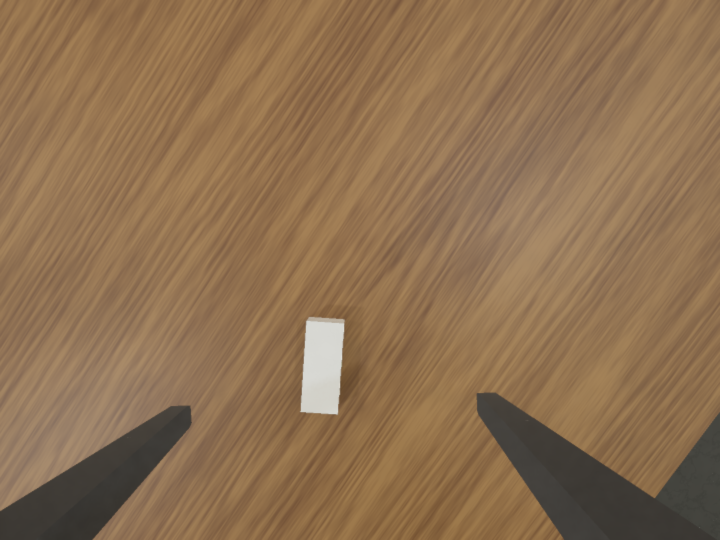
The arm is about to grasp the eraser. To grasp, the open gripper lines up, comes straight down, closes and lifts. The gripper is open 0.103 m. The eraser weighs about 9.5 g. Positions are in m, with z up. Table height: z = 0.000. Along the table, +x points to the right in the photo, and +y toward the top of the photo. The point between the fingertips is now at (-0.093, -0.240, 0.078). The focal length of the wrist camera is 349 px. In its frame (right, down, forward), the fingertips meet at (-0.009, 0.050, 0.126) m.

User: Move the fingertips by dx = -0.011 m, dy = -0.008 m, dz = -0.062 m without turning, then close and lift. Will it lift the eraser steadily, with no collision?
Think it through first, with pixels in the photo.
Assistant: Open fingertips: (225, 374) and (417, 366)
Their height above the table: 0.016 m
Way in: clear.
Between the pads: nothing. They close 0.005 m short of it.
Answer: No.

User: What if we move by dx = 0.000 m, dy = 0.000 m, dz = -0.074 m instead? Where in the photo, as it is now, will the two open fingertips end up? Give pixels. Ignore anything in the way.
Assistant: (252, 352) and (432, 344)

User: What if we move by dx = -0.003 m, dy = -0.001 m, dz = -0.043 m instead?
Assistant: (227, 373) and (439, 364)

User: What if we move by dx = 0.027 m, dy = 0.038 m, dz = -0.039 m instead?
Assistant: (287, 294) and (508, 285)

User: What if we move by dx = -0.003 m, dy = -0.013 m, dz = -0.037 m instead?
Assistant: (222, 403) and (441, 393)

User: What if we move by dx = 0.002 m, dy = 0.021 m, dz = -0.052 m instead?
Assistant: (241, 323) and (445, 315)

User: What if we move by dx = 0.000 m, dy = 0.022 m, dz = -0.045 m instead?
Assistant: (233, 325) and (445, 317)

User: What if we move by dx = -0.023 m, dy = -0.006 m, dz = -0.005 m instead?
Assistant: (136, 423) and (412, 411)

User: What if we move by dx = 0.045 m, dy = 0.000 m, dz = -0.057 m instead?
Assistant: (329, 361) and (525, 353)
